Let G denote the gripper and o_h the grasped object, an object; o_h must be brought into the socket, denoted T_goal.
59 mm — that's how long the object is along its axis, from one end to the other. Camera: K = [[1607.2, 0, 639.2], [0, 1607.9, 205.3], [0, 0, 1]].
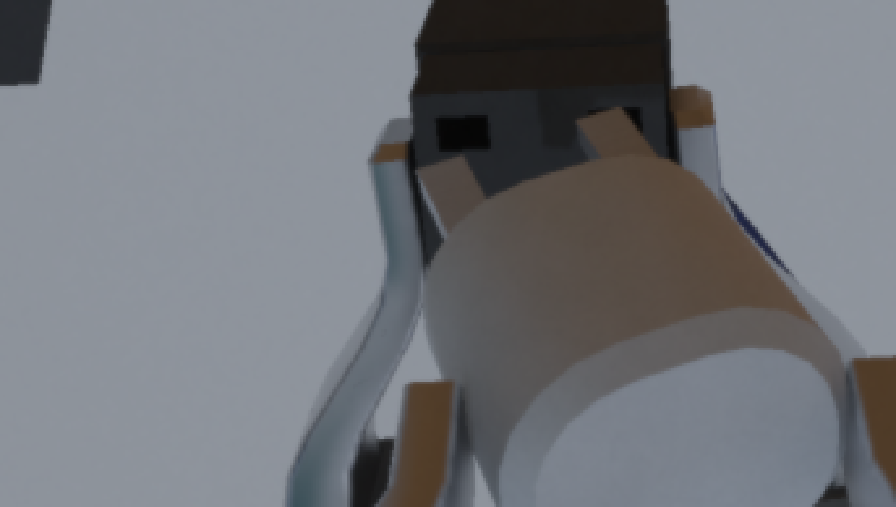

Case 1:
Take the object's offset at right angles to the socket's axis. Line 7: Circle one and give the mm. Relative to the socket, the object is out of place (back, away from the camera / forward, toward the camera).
Forward, toward the camera, 4.4 mm
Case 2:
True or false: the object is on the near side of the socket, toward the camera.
True
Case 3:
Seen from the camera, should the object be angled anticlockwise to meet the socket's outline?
No
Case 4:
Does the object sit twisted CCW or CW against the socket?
It sits twisted 7° CCW.
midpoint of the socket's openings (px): (544, 190)
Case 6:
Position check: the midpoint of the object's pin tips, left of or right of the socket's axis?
left
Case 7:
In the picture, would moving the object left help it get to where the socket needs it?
No
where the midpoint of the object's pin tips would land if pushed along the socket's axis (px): (540, 161)
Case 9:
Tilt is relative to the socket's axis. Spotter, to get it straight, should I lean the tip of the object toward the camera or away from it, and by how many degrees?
Away from the camera, 4°
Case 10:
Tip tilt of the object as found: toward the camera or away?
As found, the tip is tilted 4° toward the camera.
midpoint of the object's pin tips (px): (534, 208)
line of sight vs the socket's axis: 23°
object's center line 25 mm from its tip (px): (591, 305)
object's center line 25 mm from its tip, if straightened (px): (523, 289)
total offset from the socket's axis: 4.5 mm
